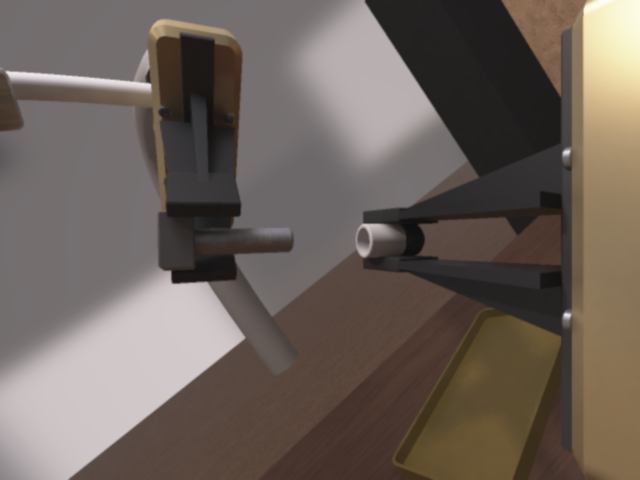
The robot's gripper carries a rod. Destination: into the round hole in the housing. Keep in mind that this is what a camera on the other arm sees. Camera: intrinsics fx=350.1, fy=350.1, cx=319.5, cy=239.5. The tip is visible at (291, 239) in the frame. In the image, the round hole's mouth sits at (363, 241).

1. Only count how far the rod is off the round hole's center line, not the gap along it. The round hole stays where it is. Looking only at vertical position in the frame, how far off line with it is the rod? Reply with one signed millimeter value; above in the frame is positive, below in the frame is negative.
+1.2 mm
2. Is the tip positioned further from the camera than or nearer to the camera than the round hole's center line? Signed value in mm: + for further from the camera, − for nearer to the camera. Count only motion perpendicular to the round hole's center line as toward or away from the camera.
1.4
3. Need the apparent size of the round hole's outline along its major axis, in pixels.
27
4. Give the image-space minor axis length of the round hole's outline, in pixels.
13
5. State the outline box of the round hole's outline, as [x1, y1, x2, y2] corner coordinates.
[357, 227, 369, 254]
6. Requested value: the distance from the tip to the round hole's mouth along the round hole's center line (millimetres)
27.1
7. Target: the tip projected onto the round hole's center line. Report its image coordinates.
(292, 243)
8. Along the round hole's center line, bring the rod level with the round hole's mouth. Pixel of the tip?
(361, 237)
